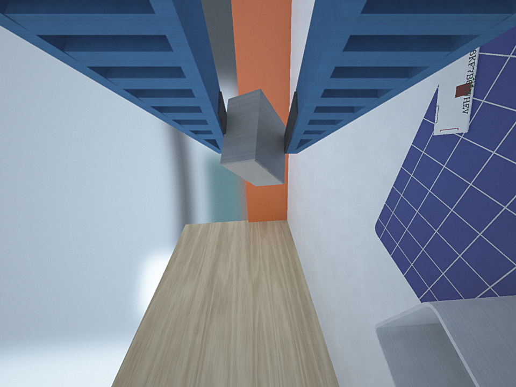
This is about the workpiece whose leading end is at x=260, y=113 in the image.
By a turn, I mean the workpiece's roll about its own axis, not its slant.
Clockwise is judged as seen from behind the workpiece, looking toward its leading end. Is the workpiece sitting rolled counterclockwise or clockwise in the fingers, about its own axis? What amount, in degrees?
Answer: counterclockwise, 27.4°
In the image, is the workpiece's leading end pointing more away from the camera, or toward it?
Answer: away
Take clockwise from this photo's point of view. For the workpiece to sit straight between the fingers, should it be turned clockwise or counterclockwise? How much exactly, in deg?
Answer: clockwise, 27.4°
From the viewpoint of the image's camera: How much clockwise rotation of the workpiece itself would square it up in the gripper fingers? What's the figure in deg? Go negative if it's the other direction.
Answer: 27.4
